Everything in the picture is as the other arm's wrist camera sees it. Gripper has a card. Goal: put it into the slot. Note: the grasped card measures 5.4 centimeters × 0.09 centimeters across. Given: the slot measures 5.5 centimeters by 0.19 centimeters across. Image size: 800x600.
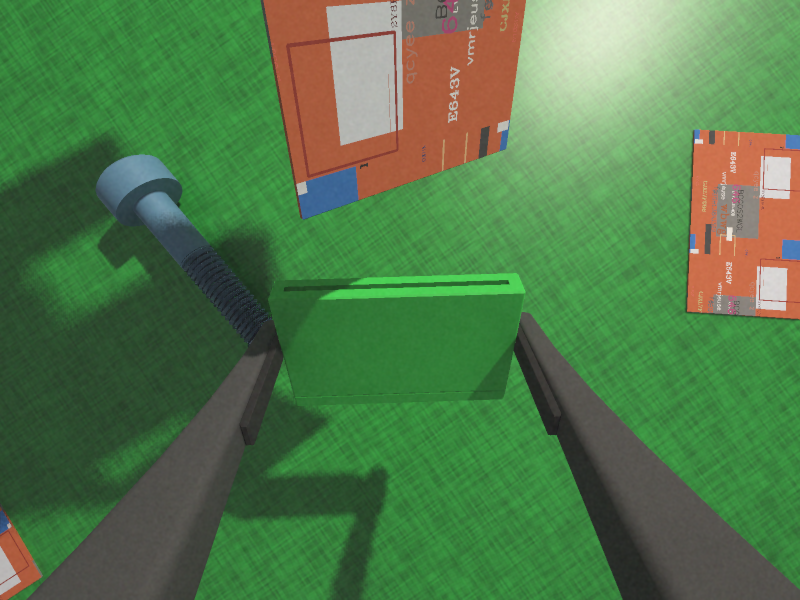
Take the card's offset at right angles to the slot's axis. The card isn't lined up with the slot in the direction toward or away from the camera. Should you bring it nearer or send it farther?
Nearer

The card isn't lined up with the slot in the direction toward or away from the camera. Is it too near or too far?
Too far

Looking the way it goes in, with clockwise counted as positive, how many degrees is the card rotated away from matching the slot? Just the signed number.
-37

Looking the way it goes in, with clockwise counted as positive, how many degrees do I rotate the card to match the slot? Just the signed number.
+37

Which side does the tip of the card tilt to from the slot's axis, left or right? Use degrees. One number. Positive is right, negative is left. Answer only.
0

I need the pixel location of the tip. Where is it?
[418, 179]

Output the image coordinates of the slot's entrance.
[396, 285]

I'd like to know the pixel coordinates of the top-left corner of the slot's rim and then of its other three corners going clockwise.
[286, 286], [506, 280], [507, 284], [285, 291]

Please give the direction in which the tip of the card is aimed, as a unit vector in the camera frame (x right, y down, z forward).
[0.02, 0.78, 0.62]

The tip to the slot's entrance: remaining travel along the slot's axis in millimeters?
26.6 mm

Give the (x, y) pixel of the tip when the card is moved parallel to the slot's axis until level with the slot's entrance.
[417, 283]

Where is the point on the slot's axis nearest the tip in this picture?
[393, 181]
